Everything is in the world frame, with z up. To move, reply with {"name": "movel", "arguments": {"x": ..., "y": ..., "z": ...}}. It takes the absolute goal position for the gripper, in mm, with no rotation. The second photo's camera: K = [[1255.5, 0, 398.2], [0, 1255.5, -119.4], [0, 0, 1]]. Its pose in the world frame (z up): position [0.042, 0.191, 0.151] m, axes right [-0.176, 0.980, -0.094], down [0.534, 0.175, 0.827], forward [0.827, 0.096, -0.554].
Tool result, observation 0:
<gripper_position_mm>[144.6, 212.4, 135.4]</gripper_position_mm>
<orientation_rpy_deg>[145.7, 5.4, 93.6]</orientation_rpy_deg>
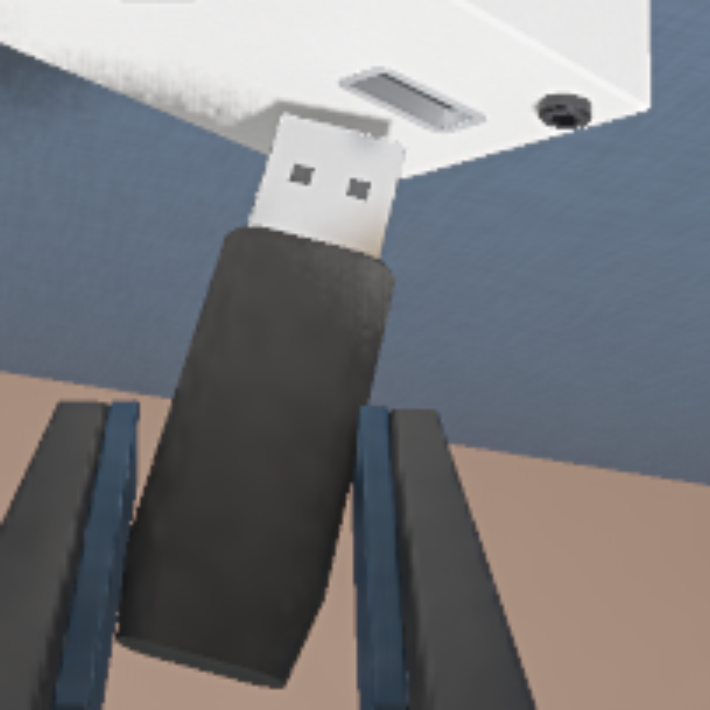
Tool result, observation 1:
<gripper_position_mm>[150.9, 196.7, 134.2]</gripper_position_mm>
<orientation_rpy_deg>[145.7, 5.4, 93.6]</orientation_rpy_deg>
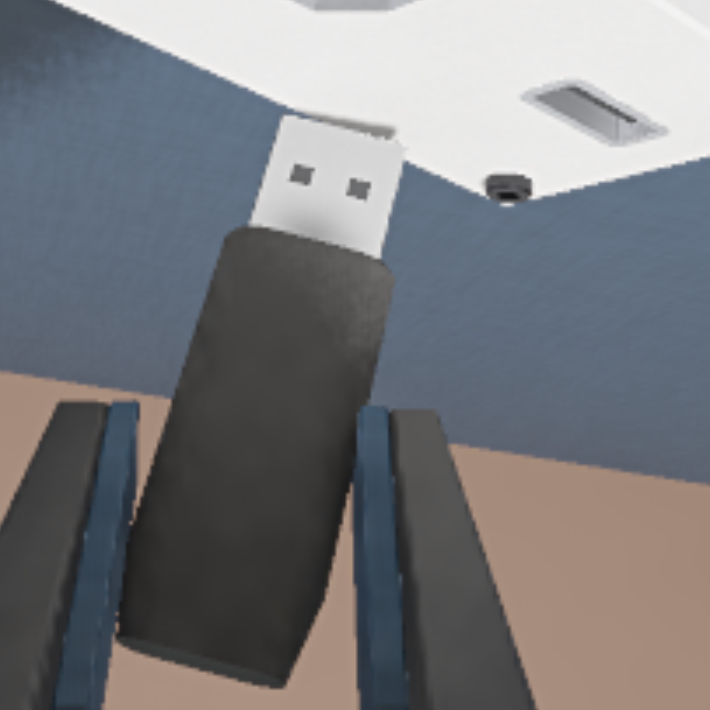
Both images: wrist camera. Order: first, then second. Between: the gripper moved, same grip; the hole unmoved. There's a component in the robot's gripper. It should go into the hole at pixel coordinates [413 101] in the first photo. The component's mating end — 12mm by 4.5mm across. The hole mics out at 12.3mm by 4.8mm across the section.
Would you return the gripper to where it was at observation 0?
{"name": "movel", "arguments": {"x": 144.6, "y": 212.4, "z": 135.4}}
